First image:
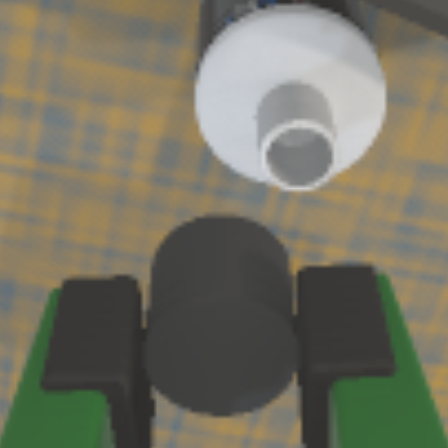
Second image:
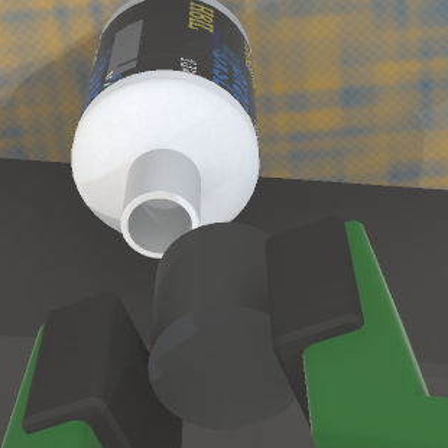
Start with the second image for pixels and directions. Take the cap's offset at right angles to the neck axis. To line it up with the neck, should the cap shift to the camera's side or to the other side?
the other side
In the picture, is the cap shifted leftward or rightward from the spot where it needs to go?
It's shifted rightward.
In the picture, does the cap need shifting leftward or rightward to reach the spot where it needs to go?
It needs shifting leftward.
